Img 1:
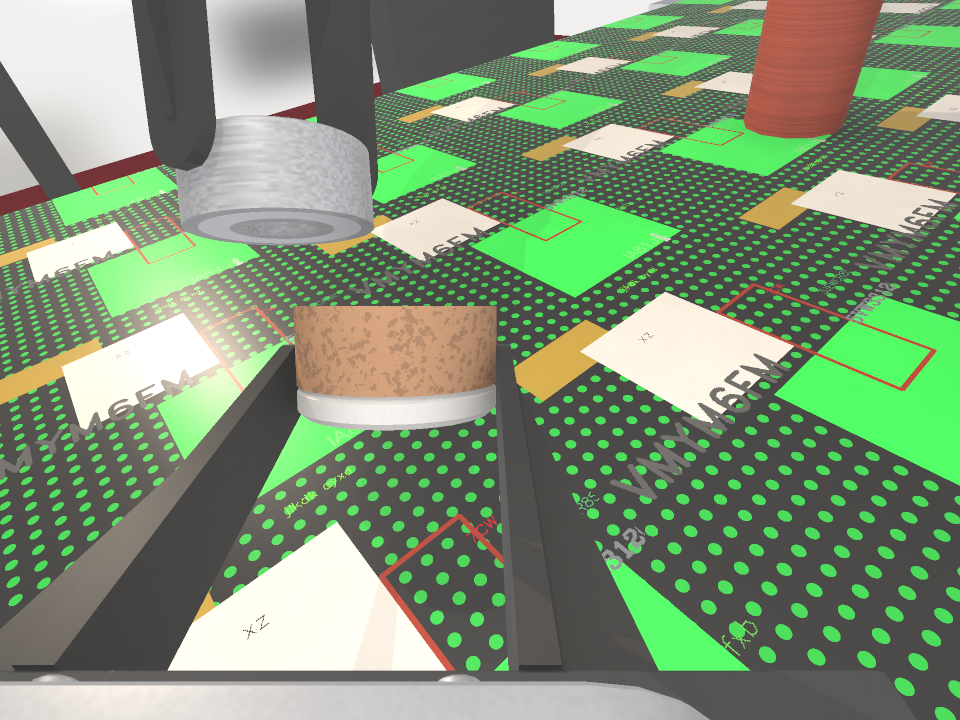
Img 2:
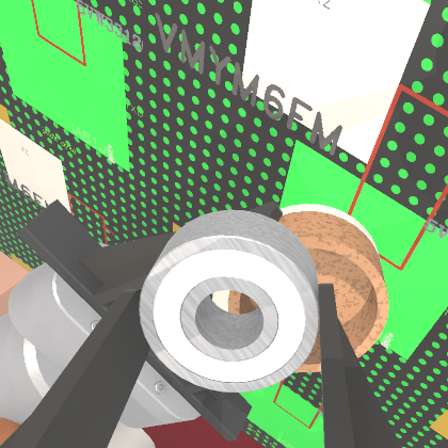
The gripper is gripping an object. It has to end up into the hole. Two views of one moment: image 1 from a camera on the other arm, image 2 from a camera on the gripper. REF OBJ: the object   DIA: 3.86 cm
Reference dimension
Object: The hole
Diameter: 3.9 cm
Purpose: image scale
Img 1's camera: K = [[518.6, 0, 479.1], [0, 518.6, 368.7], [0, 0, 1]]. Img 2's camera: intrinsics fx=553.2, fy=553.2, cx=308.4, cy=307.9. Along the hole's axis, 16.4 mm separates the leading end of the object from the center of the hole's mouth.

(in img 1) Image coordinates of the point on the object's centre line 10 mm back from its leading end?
[279, 182]
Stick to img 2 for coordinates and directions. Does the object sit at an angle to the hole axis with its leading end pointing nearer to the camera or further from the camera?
further
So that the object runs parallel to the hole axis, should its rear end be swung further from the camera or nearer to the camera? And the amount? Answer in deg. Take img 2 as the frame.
5° further
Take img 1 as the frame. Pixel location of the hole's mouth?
[397, 306]
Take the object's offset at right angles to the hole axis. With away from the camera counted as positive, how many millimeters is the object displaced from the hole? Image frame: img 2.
-15 mm
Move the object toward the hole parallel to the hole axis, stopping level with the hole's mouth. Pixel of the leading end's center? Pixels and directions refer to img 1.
[287, 306]
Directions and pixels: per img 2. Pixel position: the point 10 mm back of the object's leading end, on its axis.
[232, 306]
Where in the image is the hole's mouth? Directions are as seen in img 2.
[308, 310]
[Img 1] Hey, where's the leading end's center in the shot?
[283, 229]
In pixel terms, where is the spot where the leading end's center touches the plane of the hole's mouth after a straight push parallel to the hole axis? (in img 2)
[244, 255]
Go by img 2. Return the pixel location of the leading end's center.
[237, 287]
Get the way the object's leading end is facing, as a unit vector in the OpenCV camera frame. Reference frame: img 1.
[0.06, 1.00, 0.07]
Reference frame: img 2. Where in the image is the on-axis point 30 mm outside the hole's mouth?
[308, 379]
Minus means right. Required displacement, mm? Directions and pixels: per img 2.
-19 mm
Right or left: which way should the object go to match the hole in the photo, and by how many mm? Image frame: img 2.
Right, 19 mm
